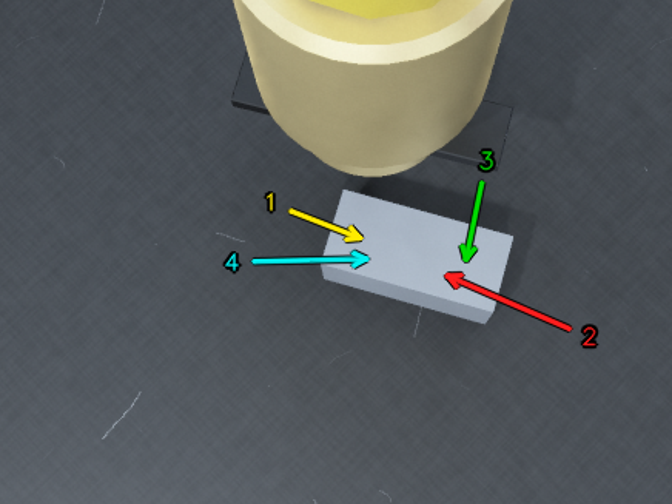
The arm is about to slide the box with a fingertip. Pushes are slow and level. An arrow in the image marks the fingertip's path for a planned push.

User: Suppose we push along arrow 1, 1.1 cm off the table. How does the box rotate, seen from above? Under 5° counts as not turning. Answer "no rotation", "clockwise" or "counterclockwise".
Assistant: no rotation
